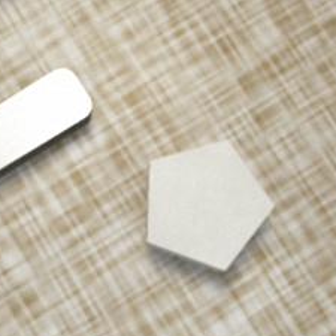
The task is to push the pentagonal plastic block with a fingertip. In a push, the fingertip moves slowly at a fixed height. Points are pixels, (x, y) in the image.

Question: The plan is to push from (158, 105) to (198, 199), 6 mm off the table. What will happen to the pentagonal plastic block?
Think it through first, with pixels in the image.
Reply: In the image, it goes mostly down.
The center of mass is at (201, 206).
The push's line passes through the center of mass.
Pushing down, through the center of mass, slides it with almost no turn.
Answer: It slides along with almost no turn.
